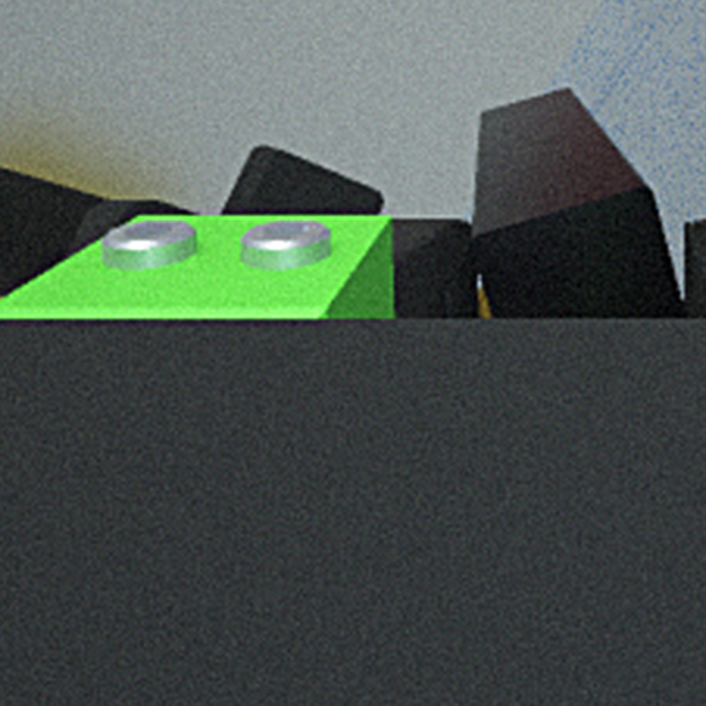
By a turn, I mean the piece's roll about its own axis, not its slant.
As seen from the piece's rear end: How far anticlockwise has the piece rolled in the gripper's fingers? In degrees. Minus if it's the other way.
15
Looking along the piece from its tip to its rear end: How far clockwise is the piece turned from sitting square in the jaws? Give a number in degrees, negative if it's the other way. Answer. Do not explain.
15
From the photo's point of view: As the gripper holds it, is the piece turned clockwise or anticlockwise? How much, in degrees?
Anticlockwise, 15°
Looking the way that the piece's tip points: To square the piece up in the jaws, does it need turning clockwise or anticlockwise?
Clockwise
